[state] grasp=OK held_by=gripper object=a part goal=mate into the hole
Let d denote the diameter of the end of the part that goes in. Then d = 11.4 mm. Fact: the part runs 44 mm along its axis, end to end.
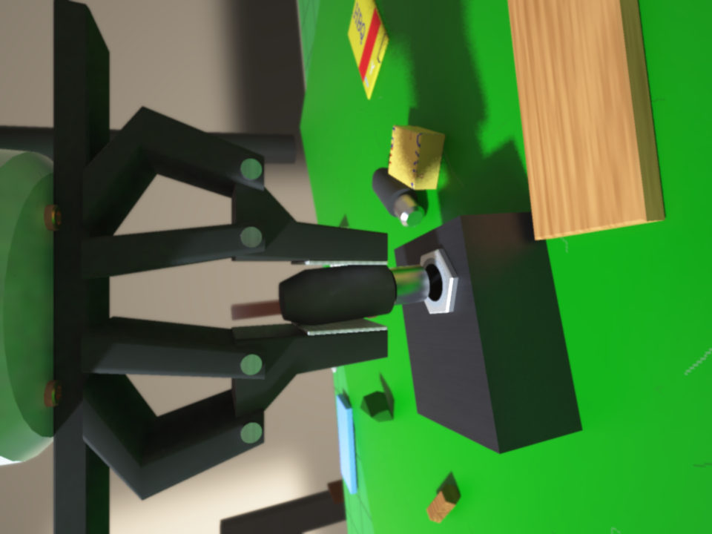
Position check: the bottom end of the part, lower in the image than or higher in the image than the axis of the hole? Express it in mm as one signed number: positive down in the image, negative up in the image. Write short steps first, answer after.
Tip at (424, 282), hole at (432, 282)
Gap along the axis ≈ 1.9 mm
Pushed straight in, it lands at (429, 281)
Its miss has a component of 1.3 px up in the image
Scale that way ≈ 3.27 px/mm
Offset = 1.3 / 3.27 = 0.4 mm
Answer: -0.4
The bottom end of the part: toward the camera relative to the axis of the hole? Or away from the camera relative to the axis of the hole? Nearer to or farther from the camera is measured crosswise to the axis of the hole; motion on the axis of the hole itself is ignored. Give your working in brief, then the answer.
Tip at (424, 282), hole at (432, 282)
Gap along the axis ≈ 1.9 mm
Pushed straight in, it lands at (429, 281)
Its miss has a component of 3.3 px away from the camera
Scale that way ≈ 1.6 px/mm
Offset = 3.3 / 1.6 = 2.1 mm
Answer: away
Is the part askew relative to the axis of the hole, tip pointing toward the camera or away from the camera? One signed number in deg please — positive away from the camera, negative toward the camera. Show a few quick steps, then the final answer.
If it were straight, the part would be seen about 62° from end-on
It's seen about 59° from end-on
Its tail end leans 62 - 59 = 3° toward the camera, so its tip points away from the camera
Answer: +3
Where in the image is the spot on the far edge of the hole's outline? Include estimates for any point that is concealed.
(423, 283)
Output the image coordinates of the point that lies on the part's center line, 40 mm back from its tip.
(295, 299)
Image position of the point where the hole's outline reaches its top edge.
(430, 263)
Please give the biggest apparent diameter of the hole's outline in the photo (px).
38 px
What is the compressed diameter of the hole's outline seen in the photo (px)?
19 px
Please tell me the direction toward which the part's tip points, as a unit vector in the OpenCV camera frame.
[0.93, -0.10, 0.36]
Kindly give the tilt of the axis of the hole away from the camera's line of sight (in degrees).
61°
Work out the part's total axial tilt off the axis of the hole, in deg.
3°
